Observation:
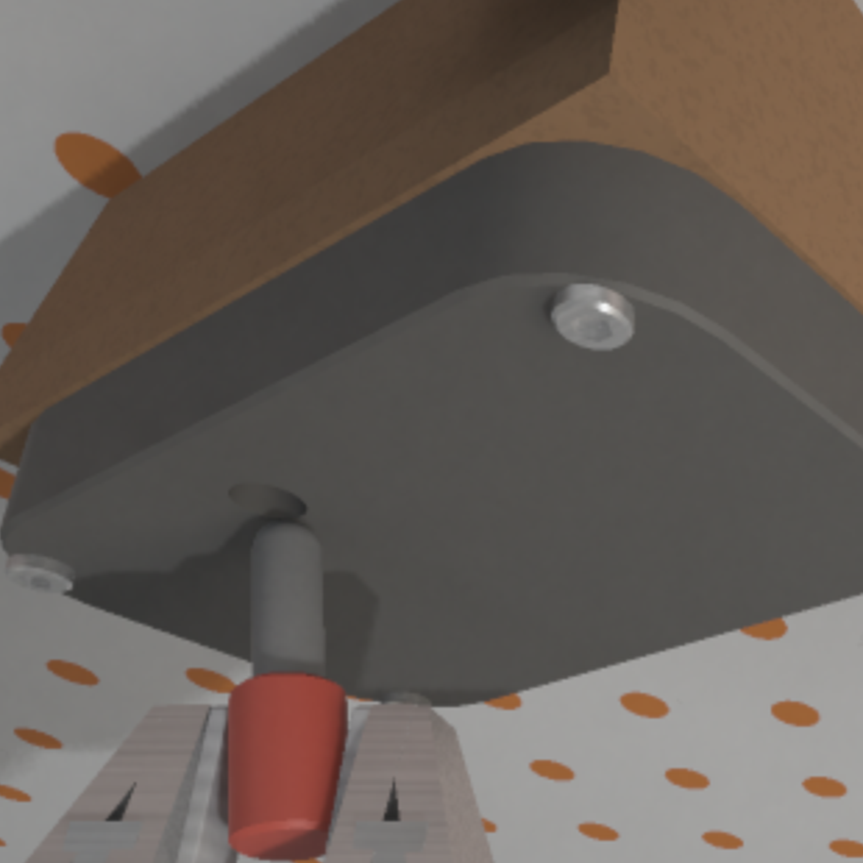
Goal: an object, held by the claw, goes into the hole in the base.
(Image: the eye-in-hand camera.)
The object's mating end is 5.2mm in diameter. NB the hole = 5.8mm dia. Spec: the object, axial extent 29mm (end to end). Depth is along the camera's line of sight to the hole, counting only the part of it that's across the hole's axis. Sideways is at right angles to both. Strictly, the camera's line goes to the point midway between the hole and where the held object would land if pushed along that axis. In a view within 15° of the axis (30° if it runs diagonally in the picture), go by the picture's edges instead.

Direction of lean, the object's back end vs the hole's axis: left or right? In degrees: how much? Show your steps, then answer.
Tip at (287, 524)
20 mm back along its center line: (289, 738)
If it were straight, that would be at (239, 744)
The difference has a component of 47.2 px right
At about 14.22 px/mm, that's 47.2 / 14.22 = 3.3 mm
Its back end leans asin(3.3 / 20) = 9° that way, so its tip points left
Answer: 9° right

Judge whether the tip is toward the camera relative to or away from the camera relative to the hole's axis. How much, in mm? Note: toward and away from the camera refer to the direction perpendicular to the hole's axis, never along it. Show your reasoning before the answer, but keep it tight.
Tip at (287, 524), hole at (268, 501)
Gap along the axis ≈ 0.3 mm
Pushed straight in, it lands at (287, 522)
Its miss has a component of 15.9 px away from the camera
Scale that way ≈ 5.16 px/mm
Offset = 15.9 / 5.16 = 3.1 mm
Answer: 3.1 mm away

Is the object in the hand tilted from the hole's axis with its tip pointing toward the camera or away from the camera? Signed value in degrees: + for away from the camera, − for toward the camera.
7

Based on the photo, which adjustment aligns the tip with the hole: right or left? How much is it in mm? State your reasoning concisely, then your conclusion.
Tip at (287, 524), hole at (268, 501)
Gap along the axis ≈ 0.3 mm
Pushed straight in, it lands at (287, 522)
Its miss has a component of 23.7 px right
Scale that way ≈ 13.69 px/mm
Offset = 23.7 / 13.69 = 1.7 mm
Answer: 1.7 mm left

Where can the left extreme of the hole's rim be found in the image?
(228, 491)

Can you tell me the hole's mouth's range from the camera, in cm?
13.1 cm

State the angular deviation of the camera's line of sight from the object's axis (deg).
58

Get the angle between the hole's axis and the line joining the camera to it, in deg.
64
